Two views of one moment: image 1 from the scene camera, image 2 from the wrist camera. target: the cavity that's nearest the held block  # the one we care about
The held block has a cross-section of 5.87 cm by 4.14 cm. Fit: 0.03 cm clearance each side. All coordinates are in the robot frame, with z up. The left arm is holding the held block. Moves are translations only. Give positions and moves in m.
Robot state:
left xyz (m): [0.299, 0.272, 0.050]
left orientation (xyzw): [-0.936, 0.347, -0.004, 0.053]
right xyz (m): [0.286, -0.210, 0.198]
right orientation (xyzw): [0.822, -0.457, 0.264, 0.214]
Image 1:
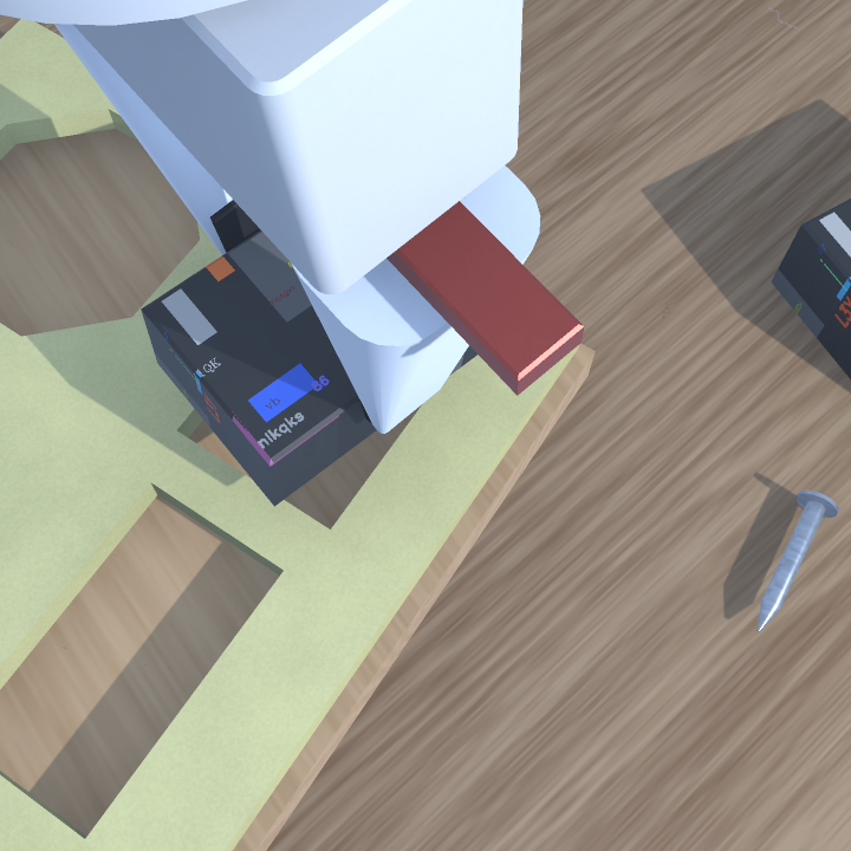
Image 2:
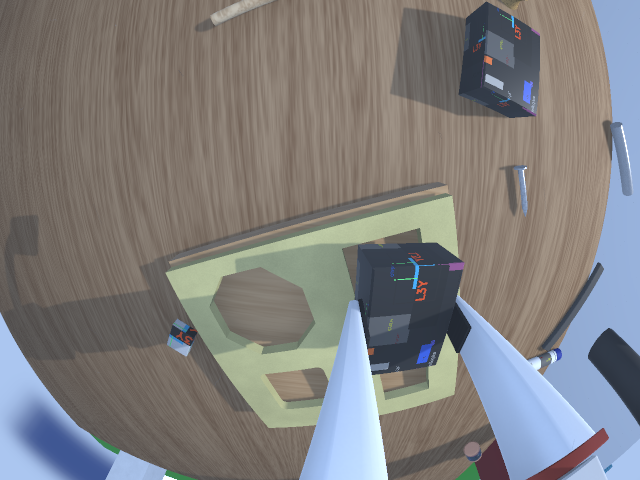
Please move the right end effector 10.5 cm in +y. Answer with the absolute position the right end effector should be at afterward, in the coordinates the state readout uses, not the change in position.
[0.286, -0.105, 0.198]

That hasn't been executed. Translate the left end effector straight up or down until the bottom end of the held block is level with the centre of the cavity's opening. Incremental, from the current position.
[0.000, 0.000, -0.009]
